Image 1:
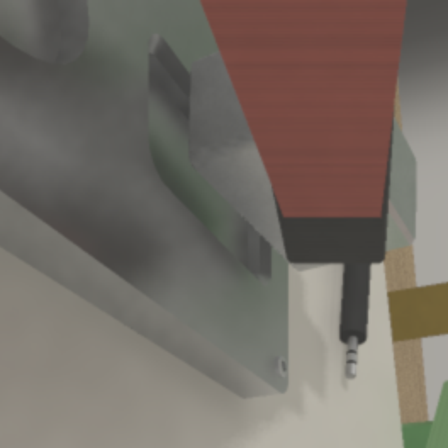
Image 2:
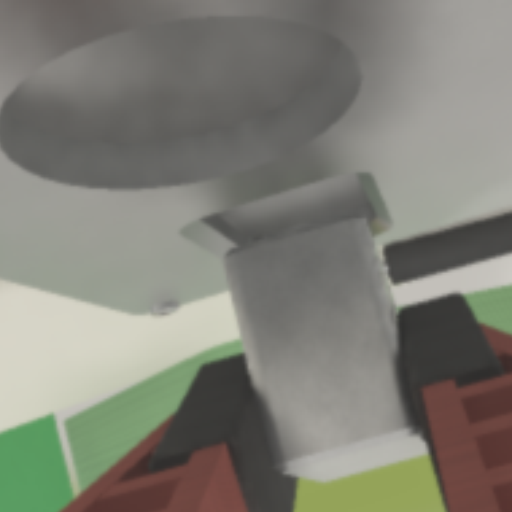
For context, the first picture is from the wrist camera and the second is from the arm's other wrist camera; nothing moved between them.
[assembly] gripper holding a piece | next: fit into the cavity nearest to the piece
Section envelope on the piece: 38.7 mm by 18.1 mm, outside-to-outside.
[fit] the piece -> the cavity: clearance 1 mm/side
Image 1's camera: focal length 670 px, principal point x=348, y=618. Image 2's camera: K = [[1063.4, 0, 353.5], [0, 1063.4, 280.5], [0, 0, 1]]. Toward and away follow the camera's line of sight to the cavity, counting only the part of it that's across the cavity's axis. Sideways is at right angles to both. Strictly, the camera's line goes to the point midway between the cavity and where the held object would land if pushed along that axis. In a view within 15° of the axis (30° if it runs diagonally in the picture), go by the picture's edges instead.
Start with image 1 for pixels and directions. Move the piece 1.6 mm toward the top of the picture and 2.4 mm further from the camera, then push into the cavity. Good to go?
Not yet. That move goes the wrong way. Swing the piece's tail end 3° toward the bottom of the picture and 5° further from the camera, pivoting on its leading end. Shift the piece 1.6 mm toward the top of the picture and 2.4 mm nearer to the camera. Then guide it straight in.
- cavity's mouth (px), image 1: x=220, y=178
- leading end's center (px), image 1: x=250, y=181
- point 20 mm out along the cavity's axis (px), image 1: x=317, y=154
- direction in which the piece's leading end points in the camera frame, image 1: [-0.91, -0.01, 0.42]
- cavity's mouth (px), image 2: x=299, y=229
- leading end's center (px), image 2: x=313, y=266
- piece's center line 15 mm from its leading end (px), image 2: x=341, y=371
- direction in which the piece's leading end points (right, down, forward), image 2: [-0.26, -0.94, 0.24]
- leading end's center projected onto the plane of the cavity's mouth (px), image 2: x=303, y=232
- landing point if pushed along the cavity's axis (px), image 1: x=227, y=186

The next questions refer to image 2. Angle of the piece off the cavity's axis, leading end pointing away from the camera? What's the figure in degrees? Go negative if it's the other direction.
5

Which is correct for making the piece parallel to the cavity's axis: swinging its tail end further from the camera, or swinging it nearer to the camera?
further

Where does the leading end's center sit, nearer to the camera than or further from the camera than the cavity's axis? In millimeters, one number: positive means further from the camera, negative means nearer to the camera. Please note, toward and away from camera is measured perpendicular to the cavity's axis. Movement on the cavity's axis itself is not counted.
2.9
